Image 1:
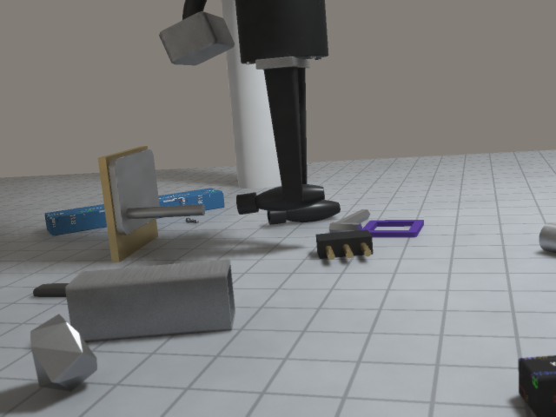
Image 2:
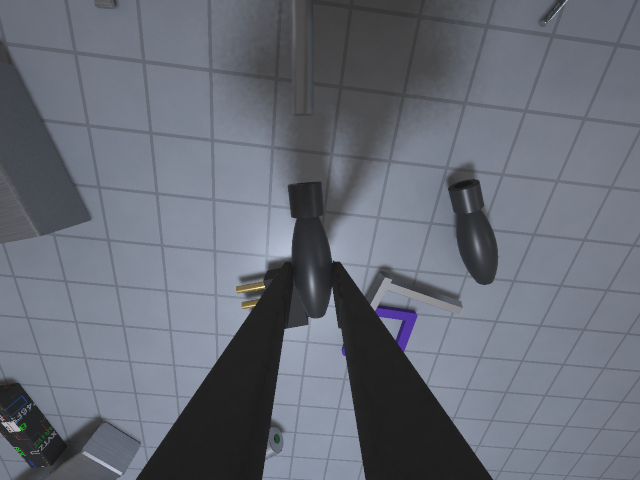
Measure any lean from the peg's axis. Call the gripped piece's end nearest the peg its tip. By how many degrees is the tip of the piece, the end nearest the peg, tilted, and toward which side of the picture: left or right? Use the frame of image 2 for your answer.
4° to the left
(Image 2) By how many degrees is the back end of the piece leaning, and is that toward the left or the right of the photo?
4°, toward the right.
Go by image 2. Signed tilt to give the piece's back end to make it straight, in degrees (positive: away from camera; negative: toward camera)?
+4°
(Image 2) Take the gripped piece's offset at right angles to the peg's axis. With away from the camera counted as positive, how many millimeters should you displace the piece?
2.3 mm
